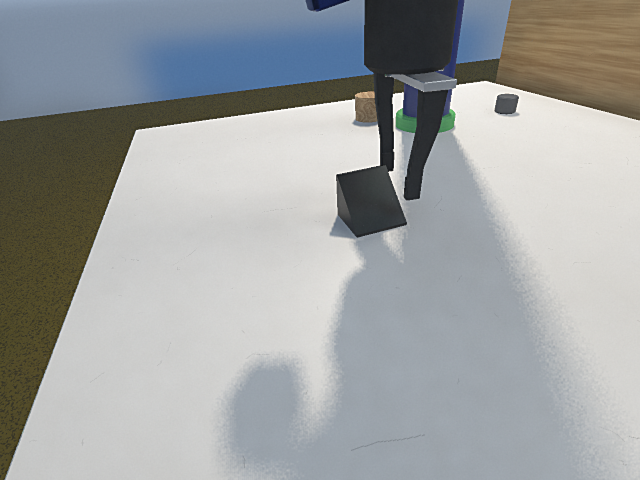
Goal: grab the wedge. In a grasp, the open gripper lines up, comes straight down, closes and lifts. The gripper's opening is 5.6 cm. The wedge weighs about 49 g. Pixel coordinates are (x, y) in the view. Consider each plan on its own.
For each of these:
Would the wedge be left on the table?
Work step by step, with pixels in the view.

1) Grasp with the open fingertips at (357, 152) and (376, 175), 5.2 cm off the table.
Way in: clear.
Between the pads: nothing. They close 0.9 cm short of it.
Answer: Yes

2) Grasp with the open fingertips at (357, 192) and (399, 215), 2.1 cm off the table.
Way in: a finger hits the wedge at (362, 170).
Answer: Yes
